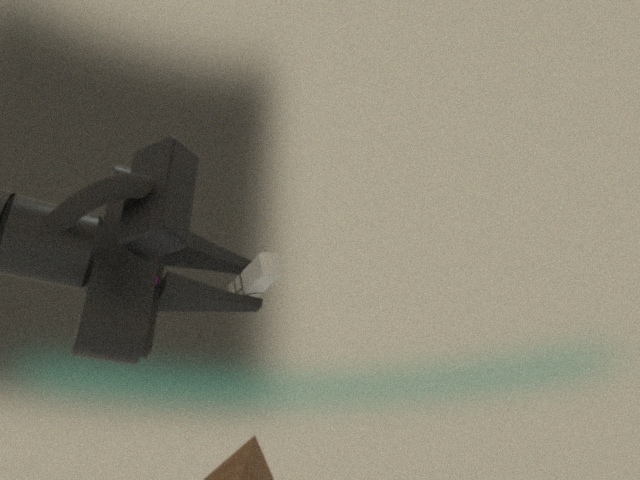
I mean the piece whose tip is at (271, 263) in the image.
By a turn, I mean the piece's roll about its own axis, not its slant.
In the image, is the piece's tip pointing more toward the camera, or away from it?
toward

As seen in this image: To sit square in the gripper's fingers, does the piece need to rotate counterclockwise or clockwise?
clockwise

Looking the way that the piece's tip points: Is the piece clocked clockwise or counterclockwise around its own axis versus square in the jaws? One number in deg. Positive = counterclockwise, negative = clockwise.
-16
